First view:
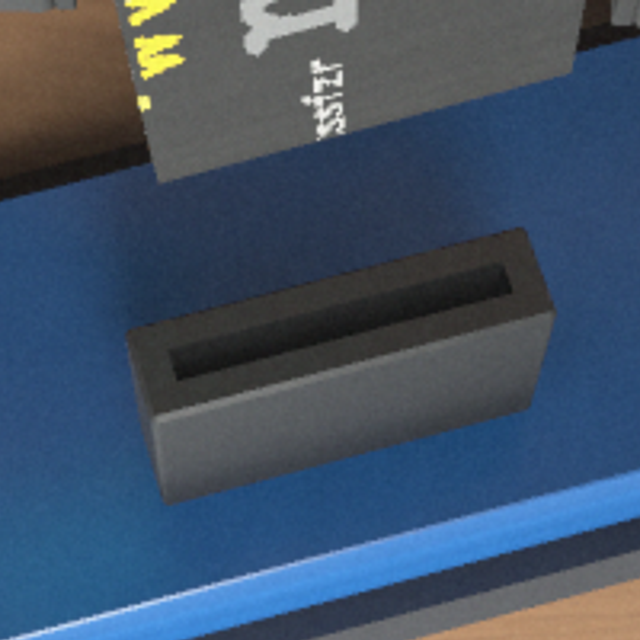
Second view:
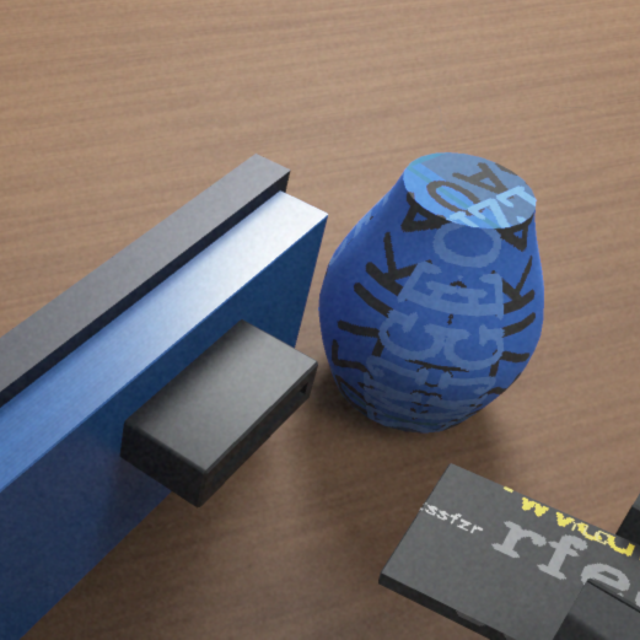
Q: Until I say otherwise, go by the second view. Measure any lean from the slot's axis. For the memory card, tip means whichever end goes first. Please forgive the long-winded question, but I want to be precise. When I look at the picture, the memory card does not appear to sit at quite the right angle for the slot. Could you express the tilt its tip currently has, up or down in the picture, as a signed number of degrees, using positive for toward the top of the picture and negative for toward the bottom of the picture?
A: -6.4°

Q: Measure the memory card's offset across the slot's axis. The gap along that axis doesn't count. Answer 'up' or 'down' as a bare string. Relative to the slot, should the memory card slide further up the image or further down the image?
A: down

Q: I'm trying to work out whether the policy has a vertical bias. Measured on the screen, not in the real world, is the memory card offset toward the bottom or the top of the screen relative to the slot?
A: Top

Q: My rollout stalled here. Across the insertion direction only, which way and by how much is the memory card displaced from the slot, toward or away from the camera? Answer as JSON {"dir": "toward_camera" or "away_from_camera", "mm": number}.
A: {"dir": "toward_camera", "mm": 1}

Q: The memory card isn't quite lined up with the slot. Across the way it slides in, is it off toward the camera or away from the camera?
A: toward
